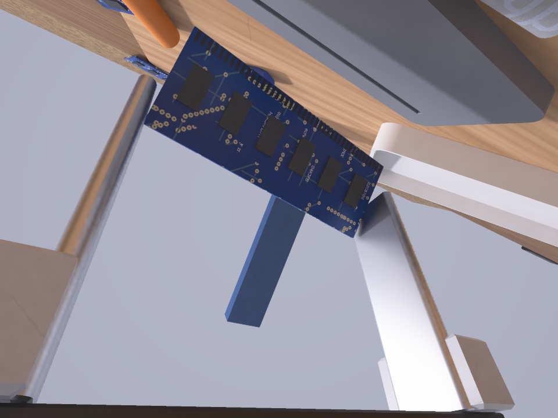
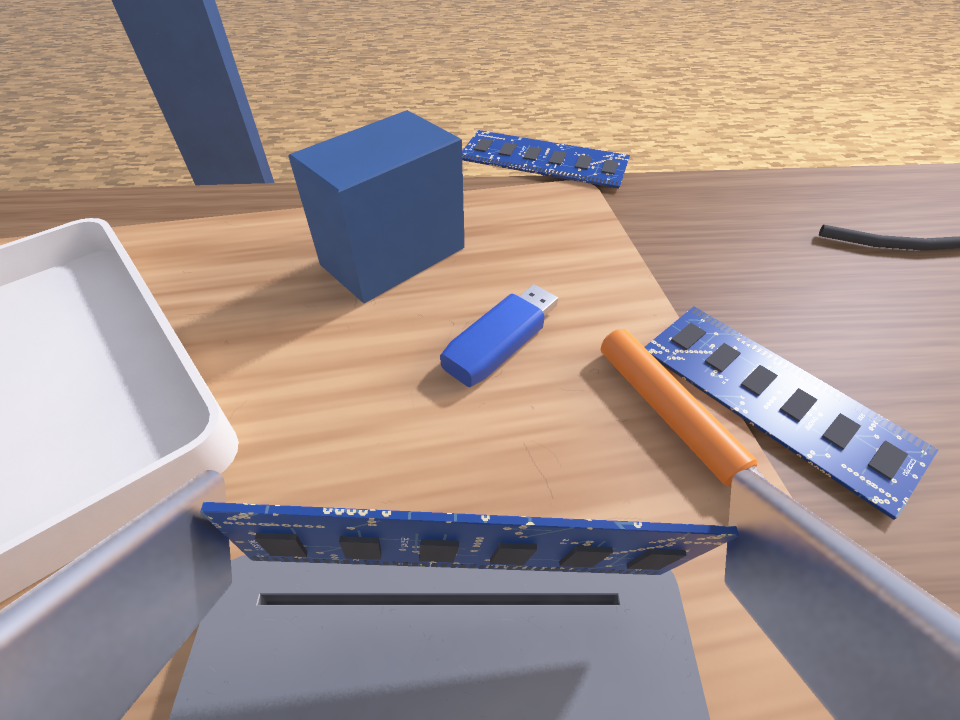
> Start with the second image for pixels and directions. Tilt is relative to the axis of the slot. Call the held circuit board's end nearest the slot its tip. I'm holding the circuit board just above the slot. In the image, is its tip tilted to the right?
No
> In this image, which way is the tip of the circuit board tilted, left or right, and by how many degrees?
Left, 5.7 degrees
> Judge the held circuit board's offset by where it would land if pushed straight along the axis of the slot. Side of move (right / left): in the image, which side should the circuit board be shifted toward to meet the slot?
Left
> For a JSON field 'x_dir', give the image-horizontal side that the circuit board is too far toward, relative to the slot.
right
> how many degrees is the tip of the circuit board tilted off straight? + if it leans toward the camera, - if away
-8.8°
